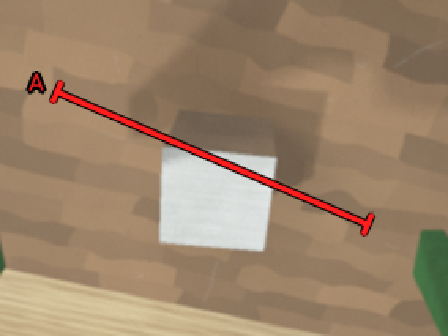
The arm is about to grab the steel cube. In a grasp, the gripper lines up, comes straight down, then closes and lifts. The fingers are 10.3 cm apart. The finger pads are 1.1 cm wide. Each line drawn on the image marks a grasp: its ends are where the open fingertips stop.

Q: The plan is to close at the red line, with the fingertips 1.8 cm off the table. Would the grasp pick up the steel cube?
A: Yes.
